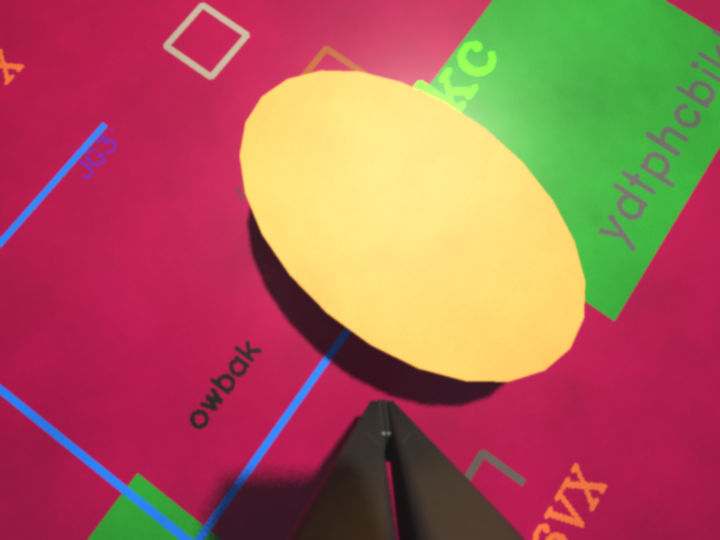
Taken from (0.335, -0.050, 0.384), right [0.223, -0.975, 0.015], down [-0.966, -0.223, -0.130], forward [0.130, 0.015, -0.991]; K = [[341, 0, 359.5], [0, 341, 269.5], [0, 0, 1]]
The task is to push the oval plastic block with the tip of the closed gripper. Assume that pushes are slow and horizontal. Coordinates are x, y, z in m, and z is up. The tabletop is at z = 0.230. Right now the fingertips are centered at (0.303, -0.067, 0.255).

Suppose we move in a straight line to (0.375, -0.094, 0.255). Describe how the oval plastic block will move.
It slides, and turns counterclockwise by about 35° (seen from above).

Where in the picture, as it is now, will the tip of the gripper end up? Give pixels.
(489, 238)

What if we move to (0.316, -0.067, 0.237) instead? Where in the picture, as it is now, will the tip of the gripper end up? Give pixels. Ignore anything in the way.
(384, 368)

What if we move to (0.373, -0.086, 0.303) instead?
(534, 196)

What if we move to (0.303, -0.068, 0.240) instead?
(382, 402)

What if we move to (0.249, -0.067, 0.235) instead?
(348, 535)
